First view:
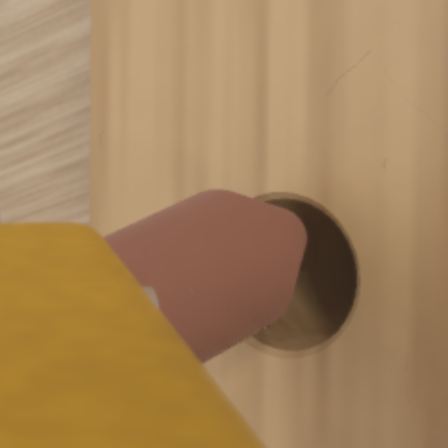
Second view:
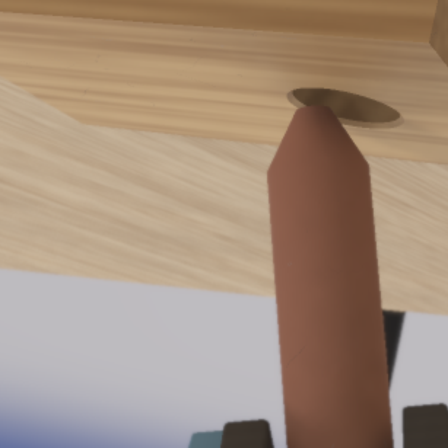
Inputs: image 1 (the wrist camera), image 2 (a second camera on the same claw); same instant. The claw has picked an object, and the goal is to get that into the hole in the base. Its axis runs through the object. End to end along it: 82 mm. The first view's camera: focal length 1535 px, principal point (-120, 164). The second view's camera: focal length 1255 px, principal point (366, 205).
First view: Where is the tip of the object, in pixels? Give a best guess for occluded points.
(285, 232)
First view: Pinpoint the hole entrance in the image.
(282, 275)
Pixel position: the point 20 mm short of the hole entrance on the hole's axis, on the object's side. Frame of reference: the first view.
(149, 294)
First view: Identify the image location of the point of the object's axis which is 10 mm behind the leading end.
(212, 269)
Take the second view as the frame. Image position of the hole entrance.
(345, 109)
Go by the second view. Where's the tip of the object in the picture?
(313, 110)
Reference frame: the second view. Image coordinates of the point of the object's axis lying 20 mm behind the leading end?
(326, 272)
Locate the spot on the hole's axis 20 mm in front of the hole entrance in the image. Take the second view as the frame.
(309, 268)
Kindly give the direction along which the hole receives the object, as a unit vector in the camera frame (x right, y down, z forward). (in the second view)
[0.21, -0.96, 0.20]
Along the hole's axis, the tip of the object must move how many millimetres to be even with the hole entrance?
0.8 mm
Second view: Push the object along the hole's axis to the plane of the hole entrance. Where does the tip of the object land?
(314, 104)
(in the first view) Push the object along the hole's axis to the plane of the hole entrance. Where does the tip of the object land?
(290, 231)
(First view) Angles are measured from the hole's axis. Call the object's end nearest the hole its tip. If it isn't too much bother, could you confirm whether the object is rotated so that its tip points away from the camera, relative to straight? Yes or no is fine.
No
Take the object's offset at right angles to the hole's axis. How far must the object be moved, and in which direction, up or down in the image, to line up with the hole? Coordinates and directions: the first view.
3.6 mm down
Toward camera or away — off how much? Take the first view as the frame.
1.4 mm toward the camera.
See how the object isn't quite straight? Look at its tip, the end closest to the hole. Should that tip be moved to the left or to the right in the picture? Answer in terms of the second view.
Right
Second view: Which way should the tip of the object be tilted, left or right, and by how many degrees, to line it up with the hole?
Right, 17 degrees
